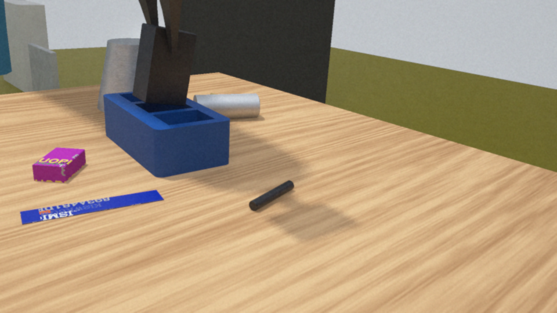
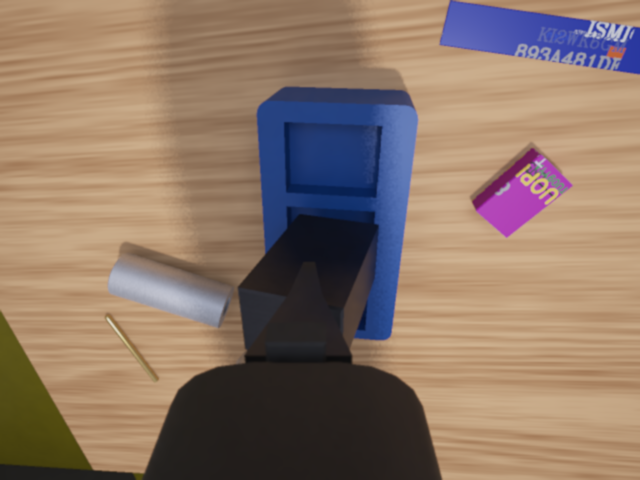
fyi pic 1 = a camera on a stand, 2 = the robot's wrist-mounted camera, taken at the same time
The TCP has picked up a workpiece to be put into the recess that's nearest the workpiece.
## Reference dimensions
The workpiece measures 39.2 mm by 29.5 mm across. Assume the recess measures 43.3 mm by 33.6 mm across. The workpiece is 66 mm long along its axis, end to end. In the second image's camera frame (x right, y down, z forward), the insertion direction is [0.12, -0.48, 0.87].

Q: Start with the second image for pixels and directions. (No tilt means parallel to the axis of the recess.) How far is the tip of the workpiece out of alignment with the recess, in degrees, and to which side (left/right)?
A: 10.3 degrees, right
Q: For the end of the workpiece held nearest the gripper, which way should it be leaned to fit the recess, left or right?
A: right
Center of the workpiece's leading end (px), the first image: (158, 101)
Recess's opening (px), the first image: (163, 105)
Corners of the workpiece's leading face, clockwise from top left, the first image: (133, 96), (170, 99), (184, 106), (145, 103)
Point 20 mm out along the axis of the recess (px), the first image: (163, 84)
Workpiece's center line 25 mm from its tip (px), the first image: (162, 74)
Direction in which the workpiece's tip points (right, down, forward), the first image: [-0.20, 0.95, 0.23]
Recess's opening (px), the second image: (329, 239)
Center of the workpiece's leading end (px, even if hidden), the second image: (338, 245)
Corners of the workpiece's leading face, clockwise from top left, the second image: (301, 214), (377, 225), (373, 274), (302, 262)
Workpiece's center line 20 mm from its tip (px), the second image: (326, 265)
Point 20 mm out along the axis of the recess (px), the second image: (325, 259)
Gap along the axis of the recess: 0.49 cm
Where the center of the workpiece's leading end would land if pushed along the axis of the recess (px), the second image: (338, 240)
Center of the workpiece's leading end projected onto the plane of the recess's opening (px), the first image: (159, 106)
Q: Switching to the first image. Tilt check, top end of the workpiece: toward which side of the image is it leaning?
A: Right
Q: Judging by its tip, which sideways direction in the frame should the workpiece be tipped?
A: Right
